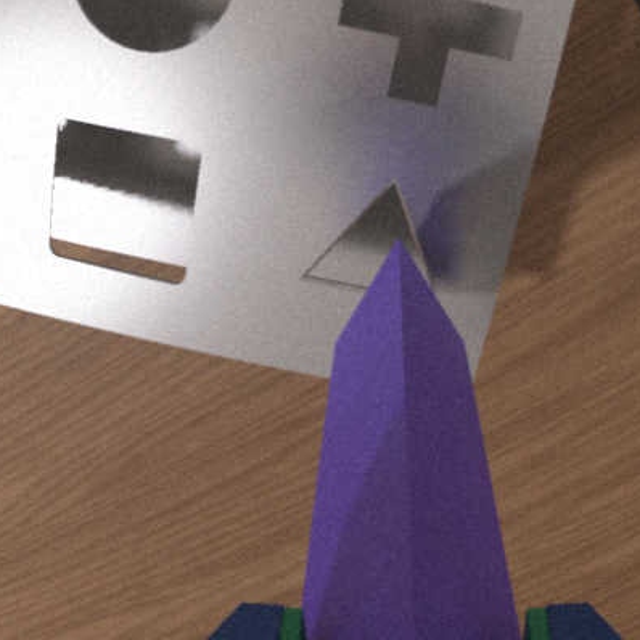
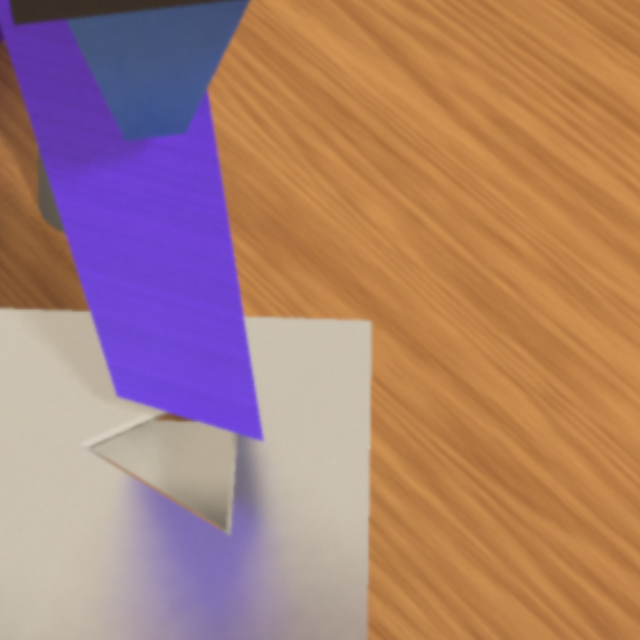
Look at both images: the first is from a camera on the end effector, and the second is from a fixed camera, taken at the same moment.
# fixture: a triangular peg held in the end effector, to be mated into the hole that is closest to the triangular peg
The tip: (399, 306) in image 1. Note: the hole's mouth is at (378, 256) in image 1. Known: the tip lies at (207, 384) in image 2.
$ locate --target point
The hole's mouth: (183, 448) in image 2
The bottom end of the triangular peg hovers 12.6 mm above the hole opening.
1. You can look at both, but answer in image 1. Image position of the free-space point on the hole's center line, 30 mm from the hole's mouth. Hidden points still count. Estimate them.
(373, 323)

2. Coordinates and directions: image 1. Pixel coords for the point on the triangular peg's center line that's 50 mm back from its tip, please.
(403, 446)

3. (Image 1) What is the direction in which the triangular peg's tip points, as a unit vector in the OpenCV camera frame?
[-0.03, -0.25, 0.97]

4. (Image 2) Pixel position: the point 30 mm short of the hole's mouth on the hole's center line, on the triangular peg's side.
(170, 358)

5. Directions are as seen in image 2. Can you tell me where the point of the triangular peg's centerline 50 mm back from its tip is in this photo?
(168, 201)

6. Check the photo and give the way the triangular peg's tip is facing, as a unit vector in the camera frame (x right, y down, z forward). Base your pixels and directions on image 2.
[0.10, 0.56, 0.82]

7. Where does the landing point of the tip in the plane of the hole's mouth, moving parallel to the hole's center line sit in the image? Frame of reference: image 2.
(211, 420)

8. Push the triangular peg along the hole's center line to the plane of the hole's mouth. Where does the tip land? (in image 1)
(399, 279)

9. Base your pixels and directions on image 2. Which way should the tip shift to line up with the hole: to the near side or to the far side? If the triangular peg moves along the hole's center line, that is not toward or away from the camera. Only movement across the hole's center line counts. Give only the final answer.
near side

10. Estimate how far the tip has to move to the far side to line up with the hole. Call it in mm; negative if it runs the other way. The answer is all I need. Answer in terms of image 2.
-5

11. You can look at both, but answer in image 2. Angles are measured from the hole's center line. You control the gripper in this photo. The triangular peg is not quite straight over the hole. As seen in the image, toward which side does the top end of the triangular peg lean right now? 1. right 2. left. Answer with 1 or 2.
2

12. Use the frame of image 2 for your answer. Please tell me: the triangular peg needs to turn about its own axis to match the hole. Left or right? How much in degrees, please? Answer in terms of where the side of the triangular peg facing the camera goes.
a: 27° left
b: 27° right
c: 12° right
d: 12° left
d

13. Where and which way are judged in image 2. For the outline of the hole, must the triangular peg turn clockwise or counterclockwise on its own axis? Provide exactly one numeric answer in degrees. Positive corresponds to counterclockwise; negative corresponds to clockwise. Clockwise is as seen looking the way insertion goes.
-12

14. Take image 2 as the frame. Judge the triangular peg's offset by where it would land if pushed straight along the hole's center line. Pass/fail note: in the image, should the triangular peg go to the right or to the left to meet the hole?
To the left

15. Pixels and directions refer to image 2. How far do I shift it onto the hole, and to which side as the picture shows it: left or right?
5 mm to the left

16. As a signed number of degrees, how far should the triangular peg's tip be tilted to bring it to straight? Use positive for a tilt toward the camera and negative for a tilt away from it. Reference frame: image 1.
+3°
